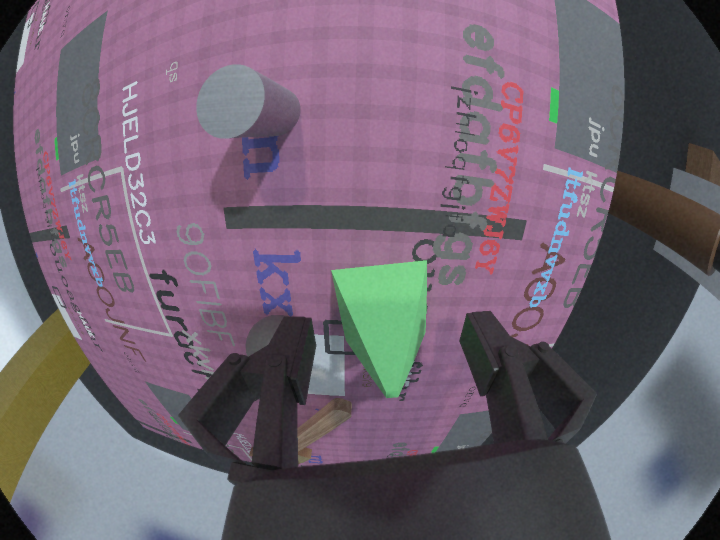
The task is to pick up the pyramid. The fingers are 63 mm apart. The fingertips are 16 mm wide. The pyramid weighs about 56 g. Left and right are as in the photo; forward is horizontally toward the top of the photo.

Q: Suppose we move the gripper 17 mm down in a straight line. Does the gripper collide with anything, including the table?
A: No.
